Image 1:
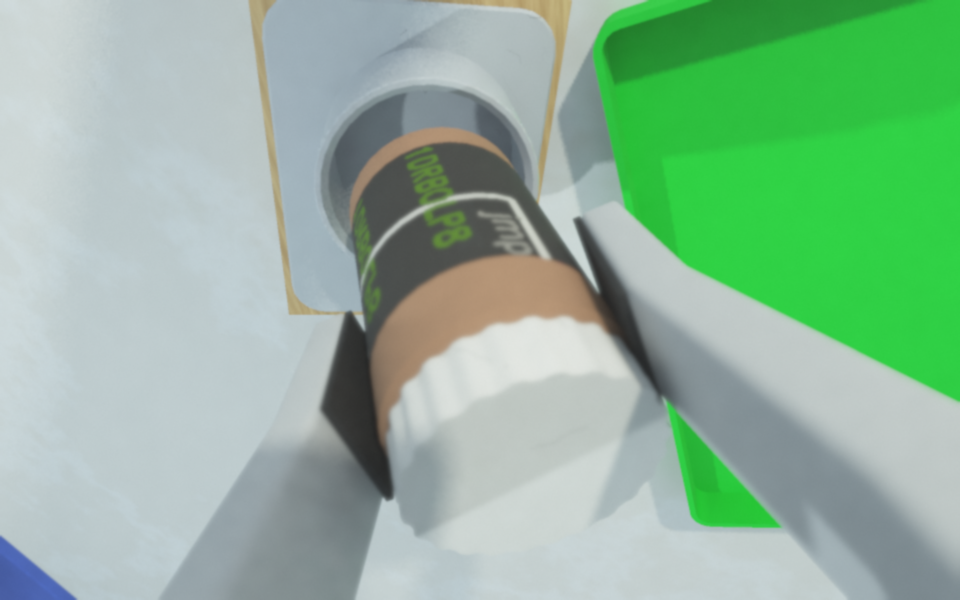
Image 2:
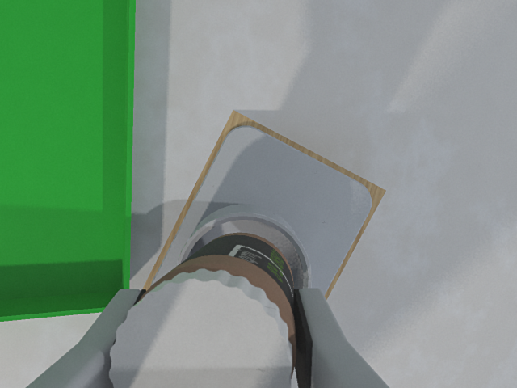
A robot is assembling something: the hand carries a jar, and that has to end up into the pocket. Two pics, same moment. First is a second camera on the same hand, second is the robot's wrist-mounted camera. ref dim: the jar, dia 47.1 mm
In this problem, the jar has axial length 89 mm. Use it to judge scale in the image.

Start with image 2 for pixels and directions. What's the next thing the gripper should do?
Tilt the jar's back end 6° right and 4° farther from the camera, pivoting on its leading end. Then push it straight in.
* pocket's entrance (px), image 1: (428, 193)
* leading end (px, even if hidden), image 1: (435, 207)
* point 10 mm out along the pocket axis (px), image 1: (430, 209)
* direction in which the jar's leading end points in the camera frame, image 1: [-0.23, -0.60, 0.77]
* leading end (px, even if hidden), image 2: (240, 284)
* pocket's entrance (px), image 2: (243, 280)
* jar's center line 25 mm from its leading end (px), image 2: (233, 299)
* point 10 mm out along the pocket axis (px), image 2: (243, 287)
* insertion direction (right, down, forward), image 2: [-0.03, -0.10, 0.99]
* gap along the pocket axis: 8.7 mm
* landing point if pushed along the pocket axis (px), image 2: (241, 278)
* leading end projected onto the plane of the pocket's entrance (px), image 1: (434, 194)

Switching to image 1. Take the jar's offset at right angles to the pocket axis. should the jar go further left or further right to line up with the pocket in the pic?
further left

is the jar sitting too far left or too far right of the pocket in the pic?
too far right

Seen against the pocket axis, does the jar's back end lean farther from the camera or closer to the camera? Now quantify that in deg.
2° farther

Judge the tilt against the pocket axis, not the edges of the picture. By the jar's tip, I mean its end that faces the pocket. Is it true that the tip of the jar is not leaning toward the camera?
No
